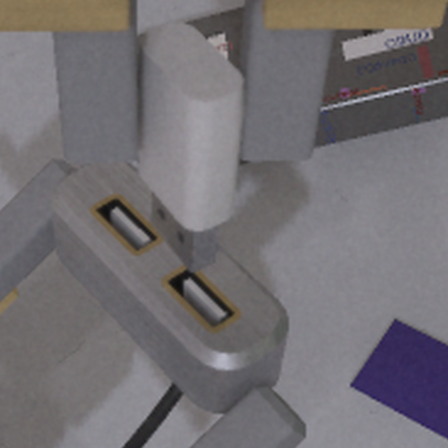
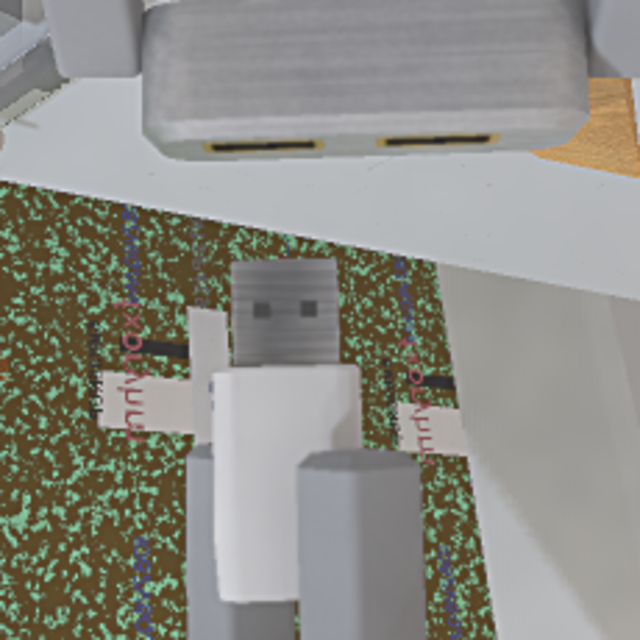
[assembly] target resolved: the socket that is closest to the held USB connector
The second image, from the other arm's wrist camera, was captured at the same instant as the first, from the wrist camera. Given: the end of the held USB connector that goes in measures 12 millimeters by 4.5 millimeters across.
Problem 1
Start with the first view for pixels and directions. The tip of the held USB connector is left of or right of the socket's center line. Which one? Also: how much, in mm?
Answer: left, 3.5 mm
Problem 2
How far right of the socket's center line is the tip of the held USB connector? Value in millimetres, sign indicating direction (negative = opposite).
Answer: -3.5
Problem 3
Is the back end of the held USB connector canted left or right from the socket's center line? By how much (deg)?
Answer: 0°
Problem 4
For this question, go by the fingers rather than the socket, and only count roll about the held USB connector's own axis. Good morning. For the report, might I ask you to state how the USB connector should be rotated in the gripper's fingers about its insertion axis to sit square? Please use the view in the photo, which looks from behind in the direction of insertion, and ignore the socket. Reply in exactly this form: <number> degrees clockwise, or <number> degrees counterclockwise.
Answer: 31 degrees clockwise
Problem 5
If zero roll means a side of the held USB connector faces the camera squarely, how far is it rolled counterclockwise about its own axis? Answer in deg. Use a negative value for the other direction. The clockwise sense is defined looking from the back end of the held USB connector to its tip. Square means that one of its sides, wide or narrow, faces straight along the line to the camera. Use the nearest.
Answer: 35
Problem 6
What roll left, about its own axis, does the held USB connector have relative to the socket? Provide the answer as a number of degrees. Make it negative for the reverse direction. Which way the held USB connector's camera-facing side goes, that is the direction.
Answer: 6
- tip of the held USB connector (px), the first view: (182, 243)
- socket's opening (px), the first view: (200, 297)
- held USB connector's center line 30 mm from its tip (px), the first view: (188, 100)
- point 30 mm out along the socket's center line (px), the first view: (209, 173)
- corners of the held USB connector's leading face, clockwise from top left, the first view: (150, 224), (174, 213), (215, 262), (191, 274)
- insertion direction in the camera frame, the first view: [0.01, 0.61, 0.79]
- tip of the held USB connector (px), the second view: (283, 260)
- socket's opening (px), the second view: (263, 146)
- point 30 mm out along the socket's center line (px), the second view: (268, 401)
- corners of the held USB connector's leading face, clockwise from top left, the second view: (231, 260), (337, 258), (333, 261), (231, 263)
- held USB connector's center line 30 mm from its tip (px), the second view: (289, 529)
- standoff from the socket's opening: 14.0 mm
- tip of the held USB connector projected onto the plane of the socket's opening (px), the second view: (280, 141)
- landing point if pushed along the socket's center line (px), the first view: (180, 296)
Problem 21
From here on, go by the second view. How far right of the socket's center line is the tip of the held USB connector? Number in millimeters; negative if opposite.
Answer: 2.0
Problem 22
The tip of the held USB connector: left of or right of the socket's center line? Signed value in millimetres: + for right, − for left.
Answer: 2.0
